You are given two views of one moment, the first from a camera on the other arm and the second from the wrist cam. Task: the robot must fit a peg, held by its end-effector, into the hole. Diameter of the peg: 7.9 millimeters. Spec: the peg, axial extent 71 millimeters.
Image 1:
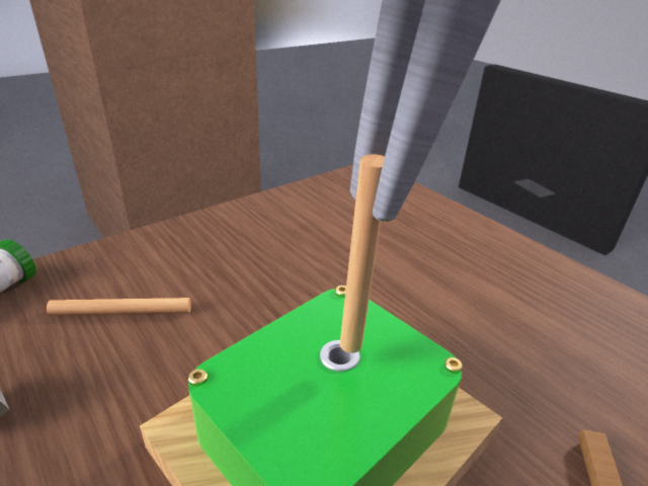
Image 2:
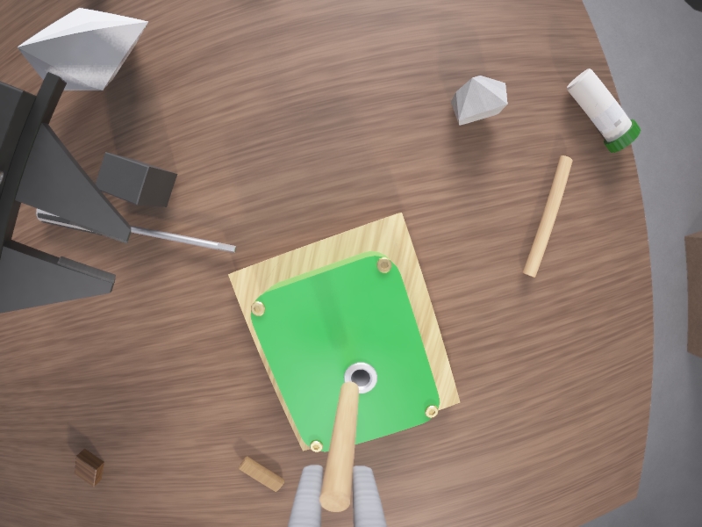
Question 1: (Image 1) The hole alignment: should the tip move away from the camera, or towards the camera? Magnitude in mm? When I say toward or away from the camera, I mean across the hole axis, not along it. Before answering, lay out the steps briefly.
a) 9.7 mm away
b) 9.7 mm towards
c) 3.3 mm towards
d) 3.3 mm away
Image 1: tip at [351, 344], hole at [340, 354]
Image 2: tip at [349, 390], hole at [360, 378]
Let g be the gap along the axis, d the offset away from image 1's camera, and s the offset to the right in image 1
s ≈ 3.7 mm
In image 1 it looks 3.6 mm out along the axis: 0.69 g + 0.72 d - 0.01 s = 3.6
In image 2 it looks -4.8 mm across the axis (right is positive): 0.83 d - 0.56 s = -4.8
Solving: g = 8.7 mm, d = -3.3 mm
So: d

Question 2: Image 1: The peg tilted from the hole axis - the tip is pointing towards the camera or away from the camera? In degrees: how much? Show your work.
If it were straight, the peg would be seen about 45° from end-on
It's seen about 43° from end-on
Its tail end leans 45 - 43 = 2° towards the camera, so its tip points away from the camera
So: Away, 2°
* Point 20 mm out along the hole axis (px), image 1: [343, 313]
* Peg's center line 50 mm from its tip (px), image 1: [366, 227]
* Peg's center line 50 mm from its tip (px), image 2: [340, 456]
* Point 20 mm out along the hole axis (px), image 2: [361, 398]
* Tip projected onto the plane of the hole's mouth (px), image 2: [349, 381]
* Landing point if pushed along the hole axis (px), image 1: [349, 361]
